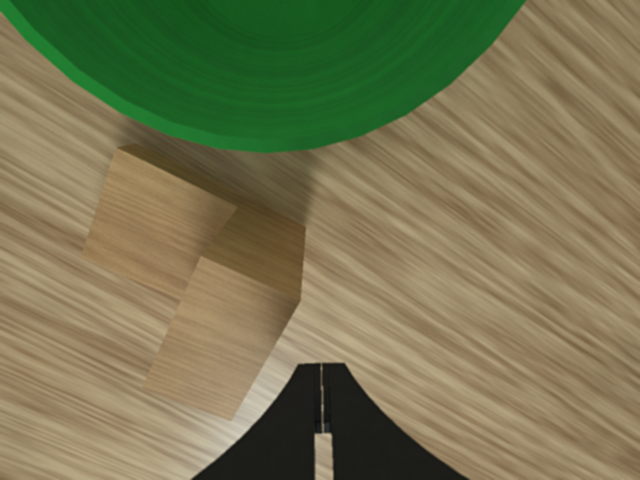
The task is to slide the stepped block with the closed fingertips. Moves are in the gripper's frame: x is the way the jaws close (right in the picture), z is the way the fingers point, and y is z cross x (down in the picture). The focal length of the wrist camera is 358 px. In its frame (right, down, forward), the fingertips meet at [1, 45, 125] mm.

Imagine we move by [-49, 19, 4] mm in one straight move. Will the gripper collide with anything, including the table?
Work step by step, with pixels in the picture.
Path of the gripper's tip: [321, 367] to [194, 404]
Height above the table: 59 mm to 54 mm
After 13 mm, a finger hits the stepped block at [247, 393].
Answer: Yes
